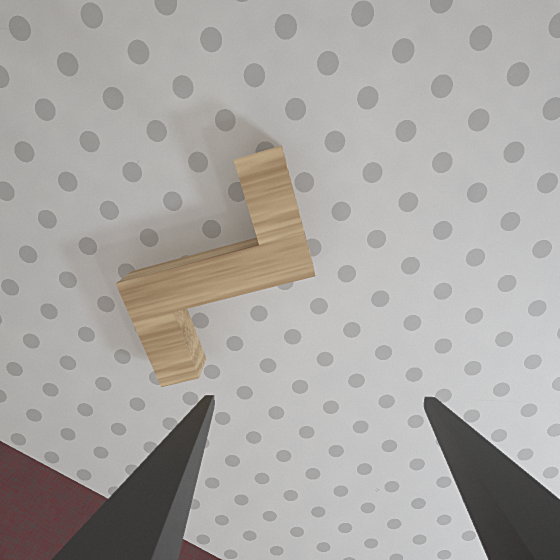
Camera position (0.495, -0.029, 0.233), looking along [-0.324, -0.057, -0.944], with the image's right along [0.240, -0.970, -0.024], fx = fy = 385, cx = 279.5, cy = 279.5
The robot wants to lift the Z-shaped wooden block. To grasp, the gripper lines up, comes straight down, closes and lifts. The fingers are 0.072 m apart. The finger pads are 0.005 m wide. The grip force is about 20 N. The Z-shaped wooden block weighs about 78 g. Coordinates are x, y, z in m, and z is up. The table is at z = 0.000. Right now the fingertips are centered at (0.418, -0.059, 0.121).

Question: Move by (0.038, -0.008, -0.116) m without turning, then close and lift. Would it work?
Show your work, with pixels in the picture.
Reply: Open fingertips: (275, 231) and (395, 230)
Their height above the table: 0.005 m
Way in: a finger hits the Z-shaped wooden block at (274, 241).
Answer: No

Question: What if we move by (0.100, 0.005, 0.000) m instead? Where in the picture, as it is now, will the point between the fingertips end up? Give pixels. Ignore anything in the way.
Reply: (403, 83)

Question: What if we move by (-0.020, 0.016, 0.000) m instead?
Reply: (259, 434)

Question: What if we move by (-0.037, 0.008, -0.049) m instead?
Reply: (274, 395)

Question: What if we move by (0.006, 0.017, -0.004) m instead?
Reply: (274, 369)
